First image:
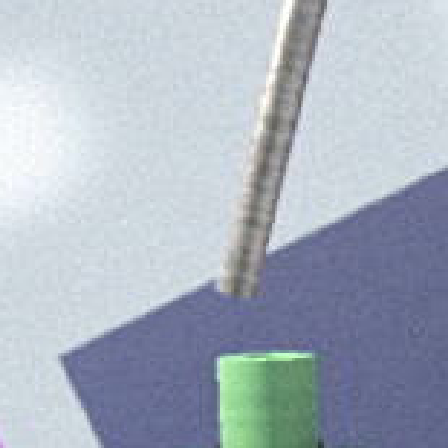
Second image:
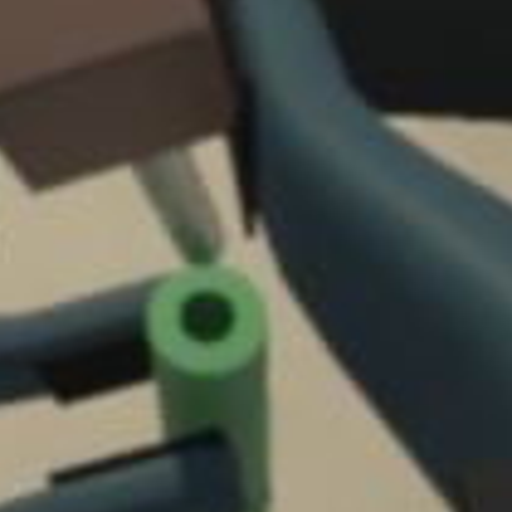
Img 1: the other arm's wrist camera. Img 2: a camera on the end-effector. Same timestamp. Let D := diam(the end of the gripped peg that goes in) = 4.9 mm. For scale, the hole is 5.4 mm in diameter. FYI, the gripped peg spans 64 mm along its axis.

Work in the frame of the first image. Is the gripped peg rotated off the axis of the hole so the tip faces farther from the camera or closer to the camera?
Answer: Farther
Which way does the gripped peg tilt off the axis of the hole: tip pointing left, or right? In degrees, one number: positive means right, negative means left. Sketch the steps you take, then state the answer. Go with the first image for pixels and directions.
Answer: Tip at (235,292)
30 mm back along its center line: (296,34)
If it were straight, that would be at (226,35)
The difference has a component of 69.6 px right
At about 8.75 px/mm, that's 69.6 / 8.75 = 8.0 mm
Its rear end leans asin(8.0 / 30) = 15° that way, so its tip points left
=> -15
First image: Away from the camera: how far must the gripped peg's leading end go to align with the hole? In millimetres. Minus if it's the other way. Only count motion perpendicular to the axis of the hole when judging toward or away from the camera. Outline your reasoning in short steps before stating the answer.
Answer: The first image: tip at (235,292), hole at (266,356)
The second image: tip at (201,240), hole at (207,316)
Let g be the gap along the axis, d the offset away from the first image's camera, and s the offset to the right in the first image
s ≈ -3.4 mm
In the first image it looks 7.7 mm out along the axis: 1.0 g + 0.07 d = 7.7
In the second image it looks 0.0 mm across the axis (right is positive): 0.99 d + 0.15 s = 0.0
Solving: g = 7.7 mm, d = 0.5 mm
=> -0.5
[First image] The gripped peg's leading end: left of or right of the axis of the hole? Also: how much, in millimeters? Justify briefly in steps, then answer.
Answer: Tip at (235,292), hole at (266,356)
Gap along the axis ≈ 7.7 mm
Pushed straight in, it lands at (237,357)
Its miss has a component of 28.9 px left
Scale that way ≈ 8.43 px/mm
Offset = 28.9 / 8.43 = 3.4 mm
=> Left, 3.4 mm
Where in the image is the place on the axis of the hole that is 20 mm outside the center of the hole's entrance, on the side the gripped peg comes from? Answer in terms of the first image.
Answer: (260,186)
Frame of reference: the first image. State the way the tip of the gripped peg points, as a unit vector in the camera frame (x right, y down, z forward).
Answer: [-0.23, 0.95, 0.20]
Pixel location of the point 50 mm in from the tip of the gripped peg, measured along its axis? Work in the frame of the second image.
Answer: (102,43)
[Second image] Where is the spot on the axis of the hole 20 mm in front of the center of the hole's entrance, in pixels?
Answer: (198,198)
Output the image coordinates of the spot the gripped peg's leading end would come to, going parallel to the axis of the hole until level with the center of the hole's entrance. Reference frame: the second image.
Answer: (204,283)
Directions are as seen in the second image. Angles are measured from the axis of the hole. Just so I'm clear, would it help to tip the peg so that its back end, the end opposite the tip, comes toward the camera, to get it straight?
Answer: No
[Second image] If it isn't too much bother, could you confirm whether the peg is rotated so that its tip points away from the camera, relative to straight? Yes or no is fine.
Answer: Yes
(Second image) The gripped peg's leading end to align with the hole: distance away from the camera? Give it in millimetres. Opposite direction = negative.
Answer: -3.5
